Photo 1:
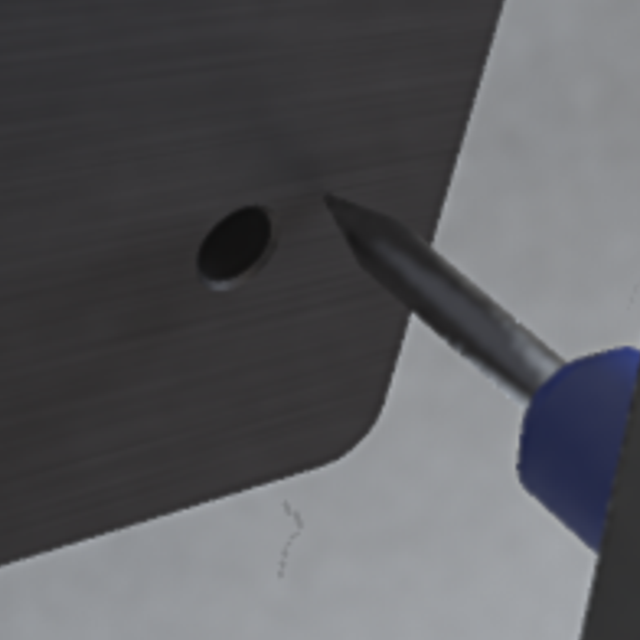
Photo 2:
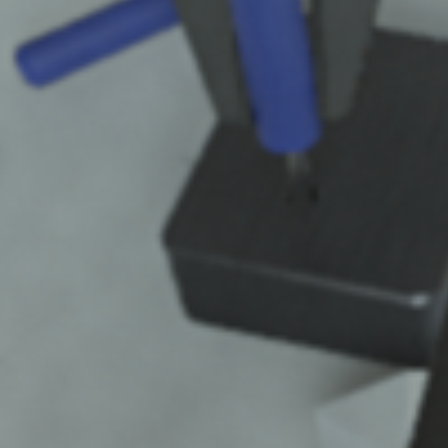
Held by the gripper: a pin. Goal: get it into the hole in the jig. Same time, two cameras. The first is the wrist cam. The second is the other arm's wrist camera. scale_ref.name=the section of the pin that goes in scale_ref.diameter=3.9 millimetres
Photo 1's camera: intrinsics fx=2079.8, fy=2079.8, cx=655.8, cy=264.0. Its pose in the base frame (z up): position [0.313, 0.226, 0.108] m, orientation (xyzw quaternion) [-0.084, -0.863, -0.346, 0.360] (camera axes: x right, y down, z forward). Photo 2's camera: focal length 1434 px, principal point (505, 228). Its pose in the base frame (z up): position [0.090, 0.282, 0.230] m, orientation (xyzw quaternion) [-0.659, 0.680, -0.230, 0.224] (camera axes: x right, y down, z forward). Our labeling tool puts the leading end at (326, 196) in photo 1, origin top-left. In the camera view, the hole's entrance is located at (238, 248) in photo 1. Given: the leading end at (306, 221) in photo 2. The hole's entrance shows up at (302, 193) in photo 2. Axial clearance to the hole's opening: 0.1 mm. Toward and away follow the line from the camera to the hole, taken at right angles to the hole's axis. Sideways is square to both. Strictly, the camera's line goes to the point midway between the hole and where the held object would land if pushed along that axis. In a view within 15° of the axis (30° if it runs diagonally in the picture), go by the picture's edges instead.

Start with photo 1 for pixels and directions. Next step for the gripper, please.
Shift the pin 6.2 mm down in the image and 2.9 mm toward the camera. Then slide it straight in.
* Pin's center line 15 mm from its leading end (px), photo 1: (473, 324)
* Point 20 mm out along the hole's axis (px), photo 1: (435, 429)
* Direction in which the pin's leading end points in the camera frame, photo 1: [-0.68, -0.54, 0.50]
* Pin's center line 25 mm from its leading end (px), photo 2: (289, 130)
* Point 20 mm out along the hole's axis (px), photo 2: (289, 121)
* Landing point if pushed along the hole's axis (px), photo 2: (306, 222)
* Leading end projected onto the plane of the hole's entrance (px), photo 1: (325, 195)
